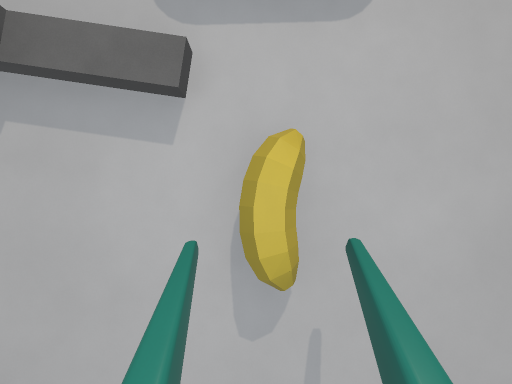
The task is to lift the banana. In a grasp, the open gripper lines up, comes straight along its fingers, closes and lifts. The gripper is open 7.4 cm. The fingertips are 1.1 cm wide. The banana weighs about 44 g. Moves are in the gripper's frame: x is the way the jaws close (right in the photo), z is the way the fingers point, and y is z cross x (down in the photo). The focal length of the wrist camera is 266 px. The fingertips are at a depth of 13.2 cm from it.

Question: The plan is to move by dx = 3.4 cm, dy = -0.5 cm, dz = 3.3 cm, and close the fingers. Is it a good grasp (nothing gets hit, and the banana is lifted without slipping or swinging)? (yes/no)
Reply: no

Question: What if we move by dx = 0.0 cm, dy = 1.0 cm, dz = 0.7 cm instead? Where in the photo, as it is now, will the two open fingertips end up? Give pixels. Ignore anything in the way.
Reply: (202, 245) and (338, 242)

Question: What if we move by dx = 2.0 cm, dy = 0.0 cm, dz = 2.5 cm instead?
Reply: (239, 208) and (369, 206)
